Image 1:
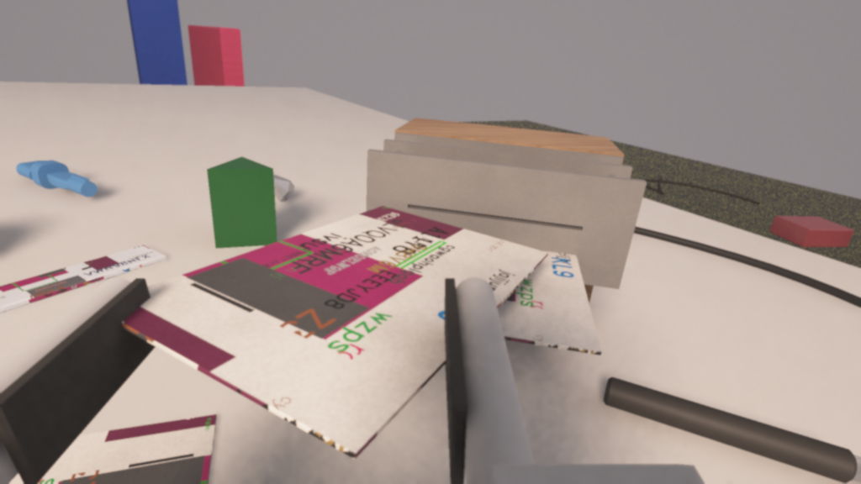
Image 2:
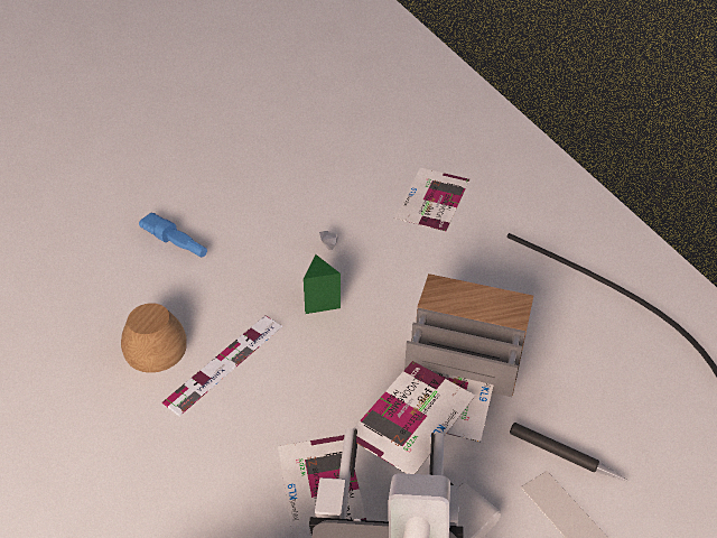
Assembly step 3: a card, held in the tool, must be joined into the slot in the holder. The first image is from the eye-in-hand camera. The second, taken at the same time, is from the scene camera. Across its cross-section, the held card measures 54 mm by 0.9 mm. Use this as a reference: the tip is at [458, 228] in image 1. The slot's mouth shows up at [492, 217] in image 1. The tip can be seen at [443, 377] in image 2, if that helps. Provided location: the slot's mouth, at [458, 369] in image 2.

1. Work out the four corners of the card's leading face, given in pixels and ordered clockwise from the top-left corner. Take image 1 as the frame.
[386, 206], [543, 251], [542, 254], [386, 209]
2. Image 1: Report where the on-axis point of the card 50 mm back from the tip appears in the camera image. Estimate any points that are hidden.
[355, 285]
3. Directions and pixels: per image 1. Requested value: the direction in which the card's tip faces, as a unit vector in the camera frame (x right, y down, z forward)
[0.48, -0.26, 0.84]
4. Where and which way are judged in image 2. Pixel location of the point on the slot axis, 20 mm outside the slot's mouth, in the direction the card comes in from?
[453, 390]
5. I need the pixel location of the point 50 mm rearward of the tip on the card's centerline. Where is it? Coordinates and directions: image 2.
[407, 421]
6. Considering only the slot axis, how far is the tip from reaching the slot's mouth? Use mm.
10 mm
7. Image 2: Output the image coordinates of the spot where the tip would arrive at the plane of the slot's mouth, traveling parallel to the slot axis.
[446, 367]
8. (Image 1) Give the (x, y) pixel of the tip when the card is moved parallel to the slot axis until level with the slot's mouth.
[462, 217]
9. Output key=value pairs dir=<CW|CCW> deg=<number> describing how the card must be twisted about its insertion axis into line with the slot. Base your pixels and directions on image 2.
dir=CCW deg=1.8
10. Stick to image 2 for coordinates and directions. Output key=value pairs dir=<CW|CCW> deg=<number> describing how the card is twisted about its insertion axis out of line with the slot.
dir=CW deg=1.8
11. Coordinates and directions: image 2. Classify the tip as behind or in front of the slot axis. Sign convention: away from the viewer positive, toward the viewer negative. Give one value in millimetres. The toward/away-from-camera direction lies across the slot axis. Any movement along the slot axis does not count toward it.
2
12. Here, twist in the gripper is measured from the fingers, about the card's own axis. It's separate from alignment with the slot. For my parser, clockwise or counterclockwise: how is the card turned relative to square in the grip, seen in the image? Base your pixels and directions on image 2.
clockwise
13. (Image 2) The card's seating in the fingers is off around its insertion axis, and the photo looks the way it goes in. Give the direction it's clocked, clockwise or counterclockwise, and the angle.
clockwise, 7.8°
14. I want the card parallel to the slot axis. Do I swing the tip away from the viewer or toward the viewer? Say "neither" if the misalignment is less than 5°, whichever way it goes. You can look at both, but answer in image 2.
neither
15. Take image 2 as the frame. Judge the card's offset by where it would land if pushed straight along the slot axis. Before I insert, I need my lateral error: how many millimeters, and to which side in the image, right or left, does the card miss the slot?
9 mm, left
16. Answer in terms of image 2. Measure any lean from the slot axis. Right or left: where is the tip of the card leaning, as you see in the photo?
right
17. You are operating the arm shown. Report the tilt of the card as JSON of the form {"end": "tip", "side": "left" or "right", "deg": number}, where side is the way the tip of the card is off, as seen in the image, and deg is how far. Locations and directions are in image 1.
{"end": "tip", "side": "right", "deg": 18.7}
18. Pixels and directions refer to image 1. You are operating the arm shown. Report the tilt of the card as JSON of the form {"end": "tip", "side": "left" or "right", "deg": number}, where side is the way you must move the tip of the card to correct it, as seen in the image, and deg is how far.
{"end": "tip", "side": "left", "deg": 18.7}
